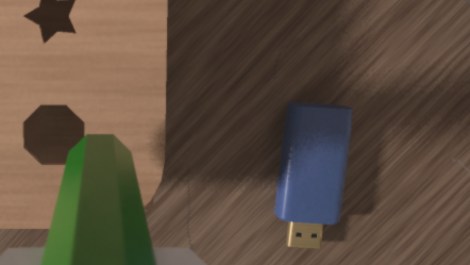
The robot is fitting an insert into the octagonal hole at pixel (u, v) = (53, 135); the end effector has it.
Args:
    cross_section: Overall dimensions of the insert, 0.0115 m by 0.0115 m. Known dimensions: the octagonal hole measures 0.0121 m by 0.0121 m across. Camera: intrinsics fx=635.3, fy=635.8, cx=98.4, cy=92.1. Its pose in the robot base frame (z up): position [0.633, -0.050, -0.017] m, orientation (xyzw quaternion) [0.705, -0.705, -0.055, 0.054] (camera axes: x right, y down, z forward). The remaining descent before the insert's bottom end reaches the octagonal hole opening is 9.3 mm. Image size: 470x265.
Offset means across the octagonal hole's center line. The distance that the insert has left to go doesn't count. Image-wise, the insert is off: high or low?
Low

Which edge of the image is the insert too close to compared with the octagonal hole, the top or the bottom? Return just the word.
bottom

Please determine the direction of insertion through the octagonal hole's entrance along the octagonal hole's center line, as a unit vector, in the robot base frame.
[0.00, 0.00, -1.00]

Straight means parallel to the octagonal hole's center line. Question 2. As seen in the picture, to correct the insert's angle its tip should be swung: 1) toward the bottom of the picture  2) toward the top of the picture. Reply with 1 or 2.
2

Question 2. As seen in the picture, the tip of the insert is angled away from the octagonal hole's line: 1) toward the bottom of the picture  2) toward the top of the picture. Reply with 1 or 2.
1

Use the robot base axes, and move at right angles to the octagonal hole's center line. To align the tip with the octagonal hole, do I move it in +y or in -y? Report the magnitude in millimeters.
9.1 mm +y

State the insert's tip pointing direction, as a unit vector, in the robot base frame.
[-0.04, 0.00, -1.00]

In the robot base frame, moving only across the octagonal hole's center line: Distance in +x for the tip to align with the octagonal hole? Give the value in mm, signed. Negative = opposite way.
3.5
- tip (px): (100, 164)
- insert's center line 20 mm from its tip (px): (99, 195)
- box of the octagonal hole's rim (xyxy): [22, 104, 84, 164]
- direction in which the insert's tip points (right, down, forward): [0.00, -0.12, 0.99]
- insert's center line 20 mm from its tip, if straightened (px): (100, 199)
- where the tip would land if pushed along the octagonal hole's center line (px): (100, 152)
